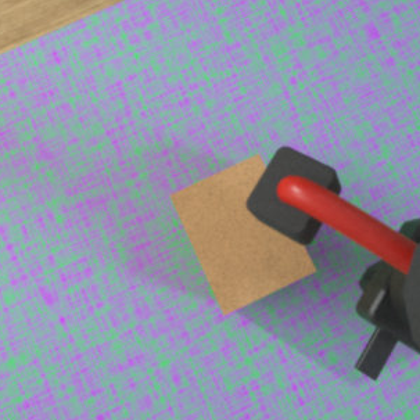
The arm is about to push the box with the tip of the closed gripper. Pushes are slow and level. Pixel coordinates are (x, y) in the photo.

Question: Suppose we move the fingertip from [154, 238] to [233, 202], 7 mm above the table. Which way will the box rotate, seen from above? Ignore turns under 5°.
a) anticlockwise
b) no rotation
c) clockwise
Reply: c
